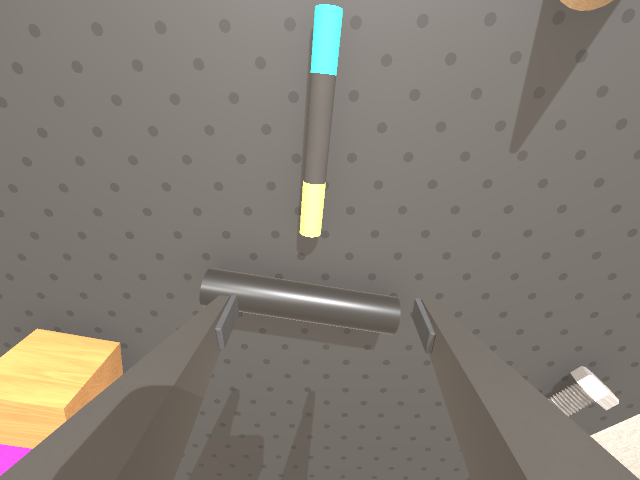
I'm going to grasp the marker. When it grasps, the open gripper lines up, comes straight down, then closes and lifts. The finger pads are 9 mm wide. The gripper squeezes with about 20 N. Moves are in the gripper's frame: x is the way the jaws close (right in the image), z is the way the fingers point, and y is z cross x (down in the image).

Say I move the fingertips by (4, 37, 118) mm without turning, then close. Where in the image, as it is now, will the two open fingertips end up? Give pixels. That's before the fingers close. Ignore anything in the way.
(288, 249) and (372, 250)

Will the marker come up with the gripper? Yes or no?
No

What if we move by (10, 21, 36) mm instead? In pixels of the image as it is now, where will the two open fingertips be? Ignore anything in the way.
(279, 295) and (408, 297)

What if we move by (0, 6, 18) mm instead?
(250, 289) and (400, 291)

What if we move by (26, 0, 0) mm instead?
(307, 305) and (483, 308)

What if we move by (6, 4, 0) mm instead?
(255, 312) and (428, 315)

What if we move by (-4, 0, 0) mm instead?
(228, 303) and (402, 307)

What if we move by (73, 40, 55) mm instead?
(391, 303) and (502, 305)

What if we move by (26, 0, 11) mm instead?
(308, 288) and (469, 291)

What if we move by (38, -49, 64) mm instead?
(336, 147) and (469, 148)
